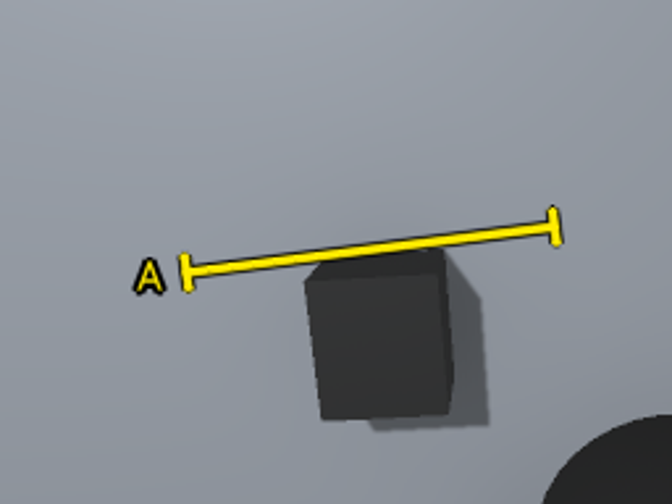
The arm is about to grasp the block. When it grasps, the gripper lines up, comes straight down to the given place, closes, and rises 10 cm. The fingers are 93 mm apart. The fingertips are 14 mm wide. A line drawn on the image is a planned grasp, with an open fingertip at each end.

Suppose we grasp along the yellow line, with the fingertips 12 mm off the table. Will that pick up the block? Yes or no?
Yes
